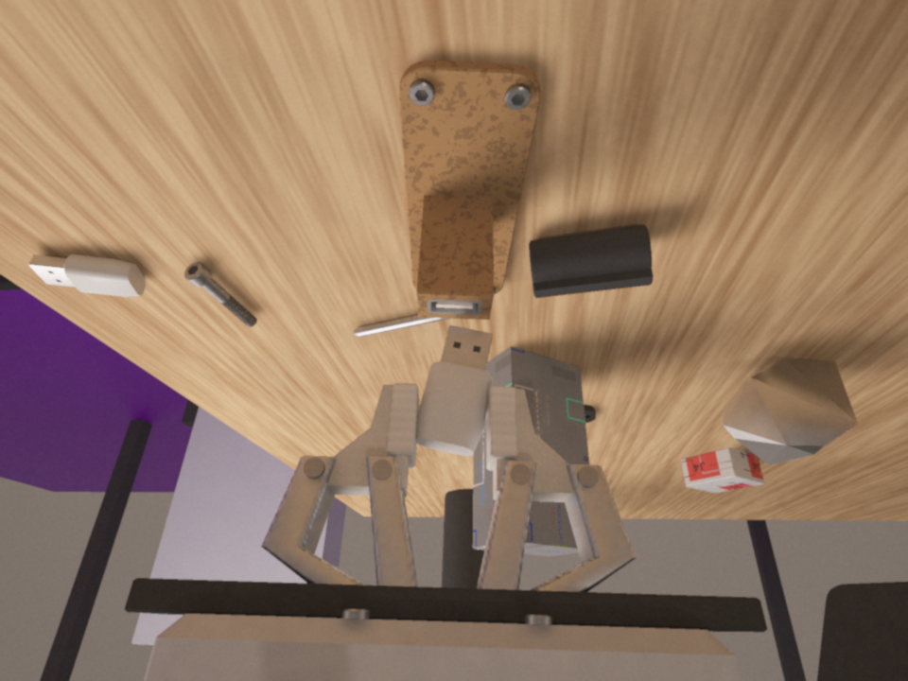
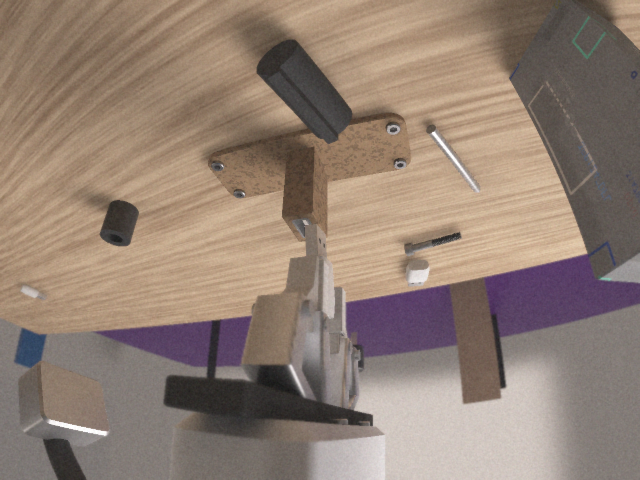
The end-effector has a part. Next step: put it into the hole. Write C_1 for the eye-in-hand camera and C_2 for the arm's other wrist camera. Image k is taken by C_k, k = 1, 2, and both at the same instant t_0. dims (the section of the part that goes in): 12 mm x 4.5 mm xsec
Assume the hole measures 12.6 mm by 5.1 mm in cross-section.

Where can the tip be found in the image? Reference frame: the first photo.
(470, 332)

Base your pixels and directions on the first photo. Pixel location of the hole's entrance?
(454, 307)

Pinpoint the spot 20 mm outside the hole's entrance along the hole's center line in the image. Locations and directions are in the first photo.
(452, 375)

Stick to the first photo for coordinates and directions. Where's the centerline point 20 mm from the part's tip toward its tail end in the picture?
(455, 400)

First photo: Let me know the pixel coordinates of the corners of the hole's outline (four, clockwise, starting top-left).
(430, 301), (478, 303), (477, 313), (430, 311)

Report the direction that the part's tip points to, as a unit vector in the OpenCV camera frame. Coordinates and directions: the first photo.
[0.21, -0.86, 0.46]

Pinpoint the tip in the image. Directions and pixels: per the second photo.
(315, 229)

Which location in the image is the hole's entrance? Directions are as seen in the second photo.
(305, 228)

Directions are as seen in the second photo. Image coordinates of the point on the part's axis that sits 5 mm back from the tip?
(316, 242)

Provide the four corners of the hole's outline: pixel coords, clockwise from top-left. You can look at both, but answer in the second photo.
(293, 221), (306, 219), (316, 235), (304, 237)

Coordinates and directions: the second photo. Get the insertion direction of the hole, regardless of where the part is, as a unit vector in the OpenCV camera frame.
[0.01, -0.87, 0.50]

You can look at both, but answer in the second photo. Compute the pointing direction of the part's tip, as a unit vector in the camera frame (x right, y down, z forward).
[-0.06, -0.94, 0.34]

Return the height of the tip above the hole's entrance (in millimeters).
4.4

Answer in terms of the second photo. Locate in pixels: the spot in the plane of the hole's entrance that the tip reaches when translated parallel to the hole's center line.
(315, 219)

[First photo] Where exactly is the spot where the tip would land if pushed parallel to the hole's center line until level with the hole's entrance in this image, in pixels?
(471, 319)

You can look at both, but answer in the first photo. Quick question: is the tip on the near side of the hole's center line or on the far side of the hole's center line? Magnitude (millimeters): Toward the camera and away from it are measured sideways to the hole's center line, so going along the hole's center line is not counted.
5.8 mm to the far side

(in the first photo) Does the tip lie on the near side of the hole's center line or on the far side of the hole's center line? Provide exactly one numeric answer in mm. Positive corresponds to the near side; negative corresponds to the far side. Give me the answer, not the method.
-5.8

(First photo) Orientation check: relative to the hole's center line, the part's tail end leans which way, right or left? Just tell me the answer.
Left

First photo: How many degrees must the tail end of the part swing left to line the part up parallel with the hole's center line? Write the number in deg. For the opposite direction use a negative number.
-11

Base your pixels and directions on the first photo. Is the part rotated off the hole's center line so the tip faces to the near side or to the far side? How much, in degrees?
0°

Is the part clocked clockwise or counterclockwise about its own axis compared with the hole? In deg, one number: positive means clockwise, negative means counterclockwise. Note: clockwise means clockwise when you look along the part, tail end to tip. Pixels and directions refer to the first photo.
0

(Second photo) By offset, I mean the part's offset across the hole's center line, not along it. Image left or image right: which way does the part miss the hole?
Image right

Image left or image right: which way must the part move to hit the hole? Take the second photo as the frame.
Image left

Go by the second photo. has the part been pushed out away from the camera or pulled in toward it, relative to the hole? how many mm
pulled in toward the camera, 6.3 mm

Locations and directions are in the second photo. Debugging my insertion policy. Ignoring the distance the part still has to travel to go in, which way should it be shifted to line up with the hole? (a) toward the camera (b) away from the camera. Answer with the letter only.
b

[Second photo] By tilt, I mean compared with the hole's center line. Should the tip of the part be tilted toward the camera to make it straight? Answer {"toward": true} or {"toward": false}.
{"toward": false}

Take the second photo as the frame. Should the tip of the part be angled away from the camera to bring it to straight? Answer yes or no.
yes
